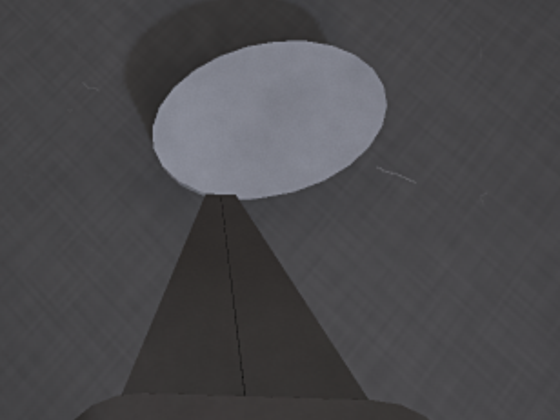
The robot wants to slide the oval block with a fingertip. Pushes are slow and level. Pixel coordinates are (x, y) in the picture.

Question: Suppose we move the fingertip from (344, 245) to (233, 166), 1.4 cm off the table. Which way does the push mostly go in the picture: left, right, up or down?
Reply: left

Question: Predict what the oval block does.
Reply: It slides, and turns clockwise by about 25° (seen from above).
